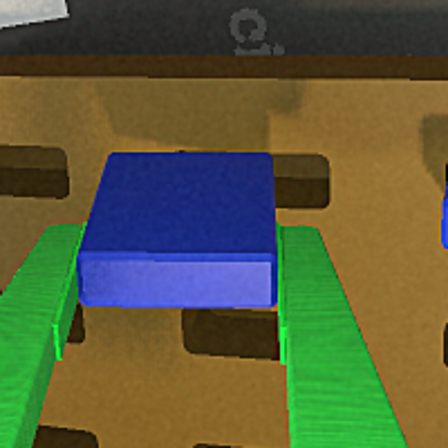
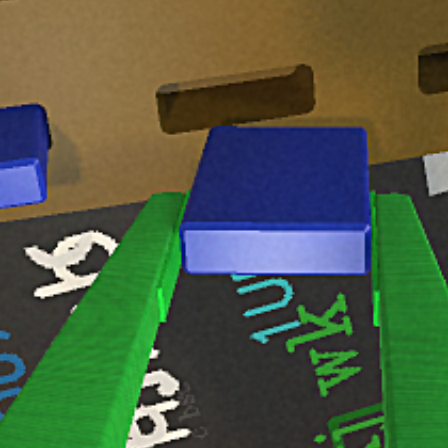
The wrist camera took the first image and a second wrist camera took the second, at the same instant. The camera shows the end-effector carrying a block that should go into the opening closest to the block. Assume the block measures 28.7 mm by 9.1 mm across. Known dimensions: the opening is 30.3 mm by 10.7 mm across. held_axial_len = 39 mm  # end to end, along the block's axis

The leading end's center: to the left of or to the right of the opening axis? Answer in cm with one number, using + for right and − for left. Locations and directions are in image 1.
-0.74
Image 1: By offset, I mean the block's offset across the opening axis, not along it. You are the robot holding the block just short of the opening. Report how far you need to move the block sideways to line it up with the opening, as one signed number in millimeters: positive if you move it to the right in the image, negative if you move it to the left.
+7.4 mm
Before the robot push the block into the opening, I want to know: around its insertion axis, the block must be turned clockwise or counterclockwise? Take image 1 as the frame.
Counterclockwise
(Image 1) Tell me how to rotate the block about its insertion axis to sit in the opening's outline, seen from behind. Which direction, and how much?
Counterclockwise, 3.4 degrees
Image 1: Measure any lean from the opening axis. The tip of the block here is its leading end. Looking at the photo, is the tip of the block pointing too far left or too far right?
It's pointing too far left.
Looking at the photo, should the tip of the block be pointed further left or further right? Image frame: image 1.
It should be pointed further right.
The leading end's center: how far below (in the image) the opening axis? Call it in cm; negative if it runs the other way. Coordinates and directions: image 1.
-0.46
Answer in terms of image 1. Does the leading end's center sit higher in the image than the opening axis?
Yes
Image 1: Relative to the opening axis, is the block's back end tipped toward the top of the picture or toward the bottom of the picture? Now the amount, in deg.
Down, 5.2 degrees
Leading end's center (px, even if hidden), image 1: (190, 174)
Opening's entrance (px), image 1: (249, 180)
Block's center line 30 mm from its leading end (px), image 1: (180, 254)
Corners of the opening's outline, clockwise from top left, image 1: (168, 150), (329, 154), (331, 210), (172, 204)
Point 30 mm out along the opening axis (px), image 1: (203, 238)
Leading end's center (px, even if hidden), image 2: (288, 147)
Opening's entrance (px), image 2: (236, 99)
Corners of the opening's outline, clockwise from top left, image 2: (154, 85), (312, 62), (316, 112), (161, 135)
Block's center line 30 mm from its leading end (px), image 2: (278, 224)
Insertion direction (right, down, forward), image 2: [-0.24, -0.39, 0.89]
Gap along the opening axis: 1.27 cm
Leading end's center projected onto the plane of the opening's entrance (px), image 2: (275, 116)
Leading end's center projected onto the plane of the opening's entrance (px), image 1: (210, 153)
